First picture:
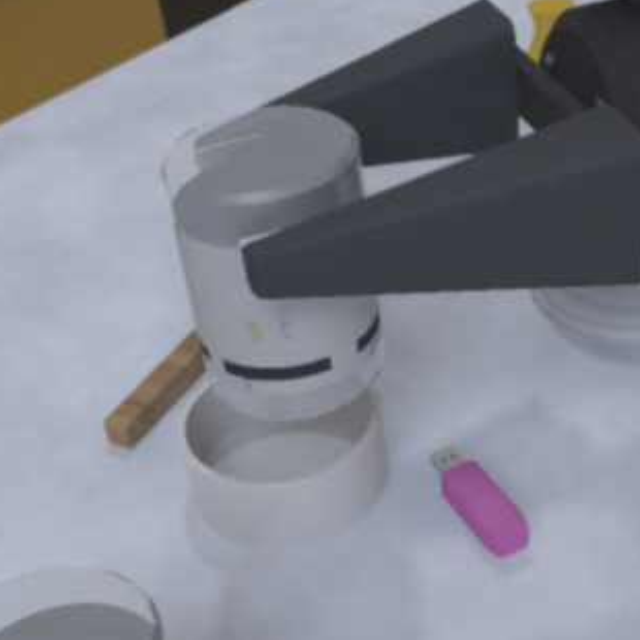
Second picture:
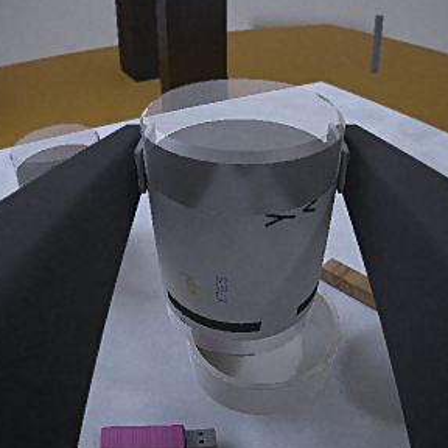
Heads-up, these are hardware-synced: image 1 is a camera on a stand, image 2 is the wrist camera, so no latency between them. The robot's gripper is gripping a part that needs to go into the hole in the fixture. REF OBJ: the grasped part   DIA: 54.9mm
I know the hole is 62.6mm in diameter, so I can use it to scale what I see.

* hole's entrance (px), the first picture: (278, 415)
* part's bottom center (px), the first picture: (296, 367)
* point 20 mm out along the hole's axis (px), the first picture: (269, 367)
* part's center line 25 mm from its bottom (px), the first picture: (285, 300)
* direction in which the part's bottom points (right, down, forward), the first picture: [0.11, 0.79, 0.60]
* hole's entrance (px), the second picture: (263, 321)
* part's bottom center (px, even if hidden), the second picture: (239, 298)
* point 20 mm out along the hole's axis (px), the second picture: (265, 292)
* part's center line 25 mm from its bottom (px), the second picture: (240, 250)
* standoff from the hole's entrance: 24.8 mm
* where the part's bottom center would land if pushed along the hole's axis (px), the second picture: (239, 335)
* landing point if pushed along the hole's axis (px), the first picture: (307, 428)

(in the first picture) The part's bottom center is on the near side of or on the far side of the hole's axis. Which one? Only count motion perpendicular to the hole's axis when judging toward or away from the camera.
near side

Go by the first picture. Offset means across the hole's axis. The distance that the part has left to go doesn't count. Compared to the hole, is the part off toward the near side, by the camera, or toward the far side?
Toward the near side, 9.2 mm.

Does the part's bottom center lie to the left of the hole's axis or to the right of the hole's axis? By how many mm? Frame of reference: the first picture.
8.5 mm right

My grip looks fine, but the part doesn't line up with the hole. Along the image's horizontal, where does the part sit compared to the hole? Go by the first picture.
To the right of it.

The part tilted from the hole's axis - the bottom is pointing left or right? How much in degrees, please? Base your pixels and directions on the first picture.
0°
